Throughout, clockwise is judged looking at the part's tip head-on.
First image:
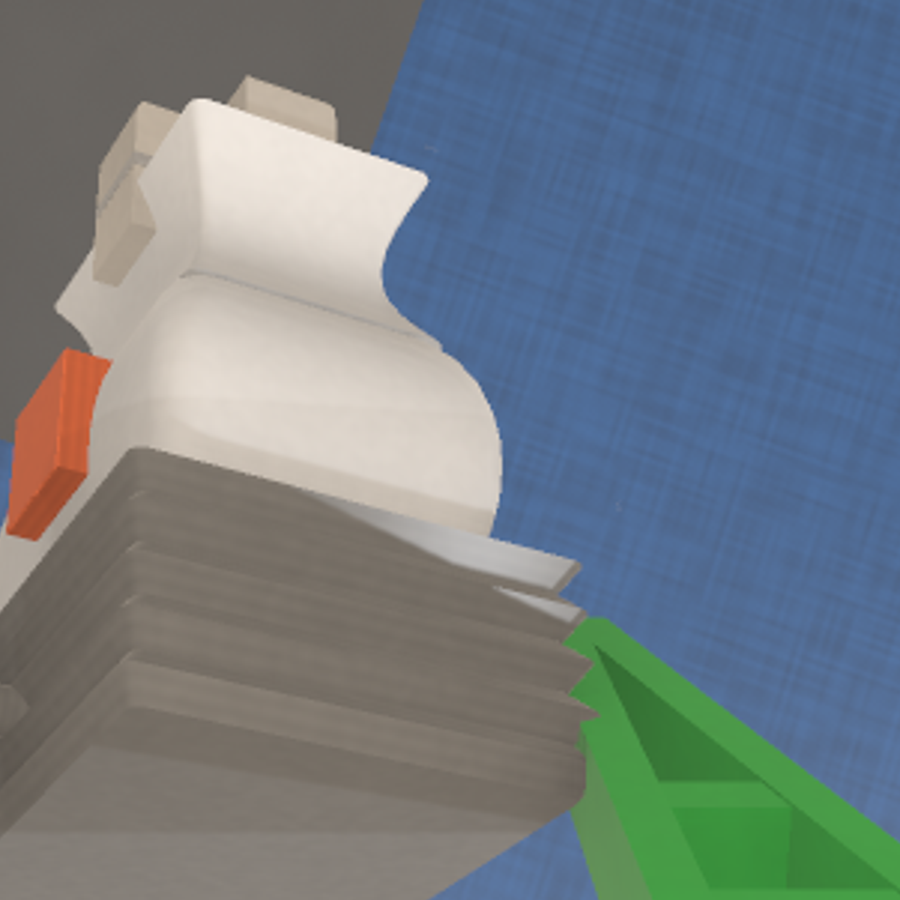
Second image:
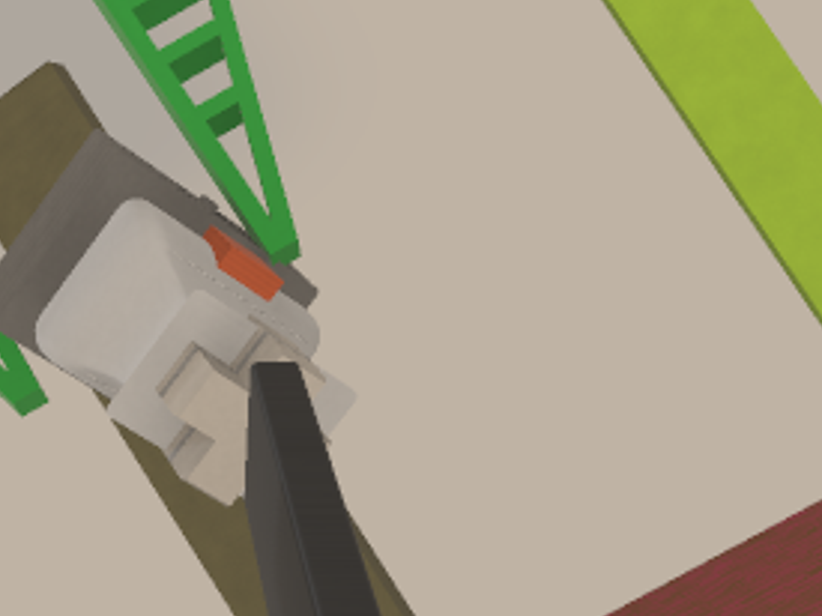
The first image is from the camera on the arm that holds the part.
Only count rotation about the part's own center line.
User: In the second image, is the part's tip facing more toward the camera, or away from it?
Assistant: toward
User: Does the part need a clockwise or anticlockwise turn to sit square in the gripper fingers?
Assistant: clockwise
